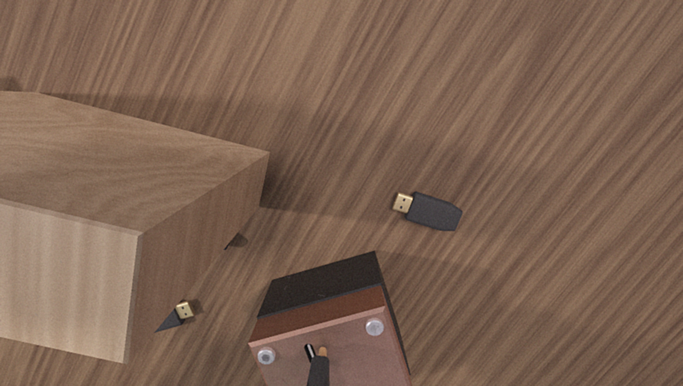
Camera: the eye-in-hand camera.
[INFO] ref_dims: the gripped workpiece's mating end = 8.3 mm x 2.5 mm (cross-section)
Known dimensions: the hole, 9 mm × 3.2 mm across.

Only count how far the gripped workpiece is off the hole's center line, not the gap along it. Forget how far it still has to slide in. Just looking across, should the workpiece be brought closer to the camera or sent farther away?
farther away

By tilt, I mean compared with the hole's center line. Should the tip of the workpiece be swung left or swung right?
It should be swung left.

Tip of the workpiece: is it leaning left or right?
Right.

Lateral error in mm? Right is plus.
4 mm

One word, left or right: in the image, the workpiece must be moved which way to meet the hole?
left

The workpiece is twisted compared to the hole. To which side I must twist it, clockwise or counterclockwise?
Counterclockwise
